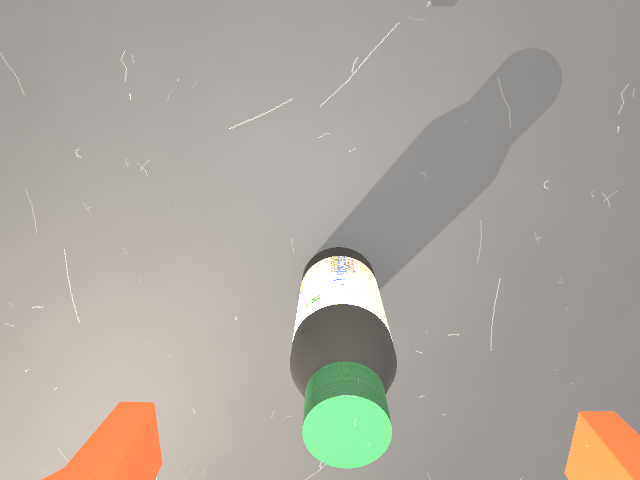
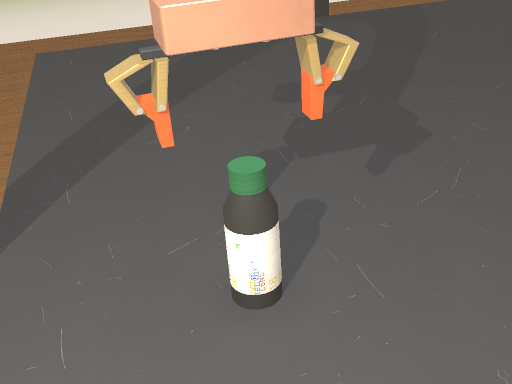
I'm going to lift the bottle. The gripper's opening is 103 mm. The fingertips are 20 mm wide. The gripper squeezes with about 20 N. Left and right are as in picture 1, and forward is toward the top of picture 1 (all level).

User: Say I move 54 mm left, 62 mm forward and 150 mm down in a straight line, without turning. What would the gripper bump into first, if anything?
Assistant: The table
